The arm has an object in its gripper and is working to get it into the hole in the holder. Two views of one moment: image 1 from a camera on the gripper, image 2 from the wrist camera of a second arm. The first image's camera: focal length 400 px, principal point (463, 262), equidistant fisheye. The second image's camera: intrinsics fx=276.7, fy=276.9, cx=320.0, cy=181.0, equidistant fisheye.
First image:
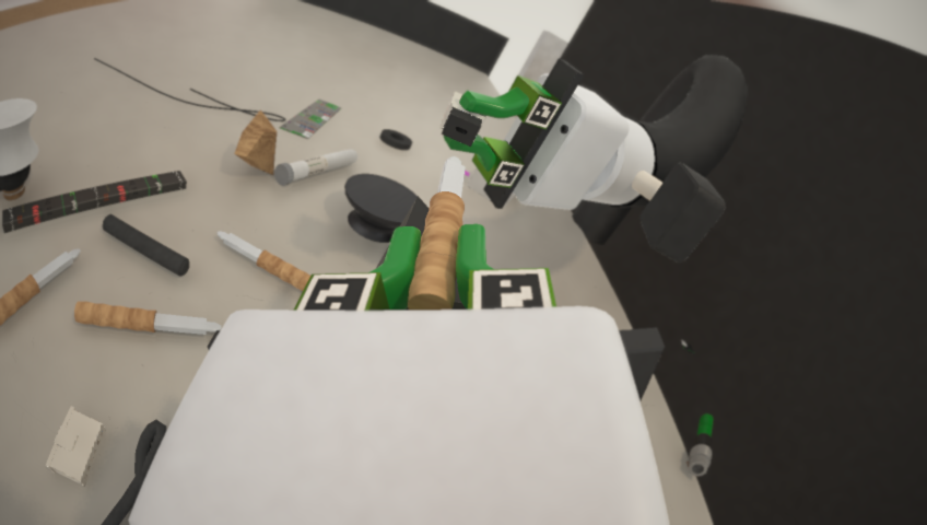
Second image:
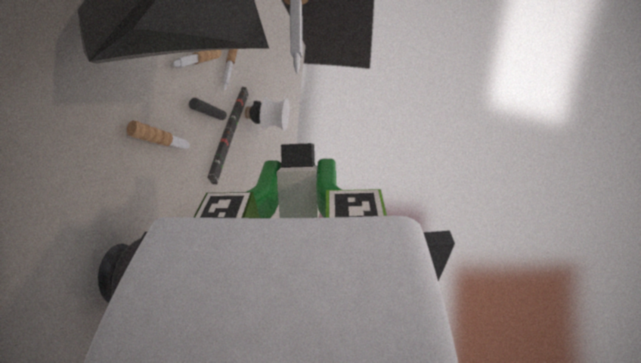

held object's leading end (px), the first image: (455, 158)
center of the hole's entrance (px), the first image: (461, 130)
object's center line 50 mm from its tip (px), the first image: (442, 231)
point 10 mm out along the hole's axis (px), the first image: (459, 138)
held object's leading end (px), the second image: (296, 72)
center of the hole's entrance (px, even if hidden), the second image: (298, 143)
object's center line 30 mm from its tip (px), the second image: (296, 10)
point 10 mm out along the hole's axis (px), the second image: (297, 119)
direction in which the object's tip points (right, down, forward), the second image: [0.03, 0.99, 0.12]
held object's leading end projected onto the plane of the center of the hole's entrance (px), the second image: (298, 143)
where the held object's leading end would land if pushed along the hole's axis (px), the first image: (461, 130)
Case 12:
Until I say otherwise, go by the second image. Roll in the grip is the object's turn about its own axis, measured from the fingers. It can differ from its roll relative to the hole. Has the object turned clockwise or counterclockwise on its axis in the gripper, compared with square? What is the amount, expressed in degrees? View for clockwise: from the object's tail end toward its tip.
clockwise, 28 degrees
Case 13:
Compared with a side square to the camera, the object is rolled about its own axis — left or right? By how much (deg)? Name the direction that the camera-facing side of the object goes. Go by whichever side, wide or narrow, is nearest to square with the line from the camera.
Unclear from this view: somewhere between 32 degrees left and 2 degrees right. I'd look again from closer, or from another side.
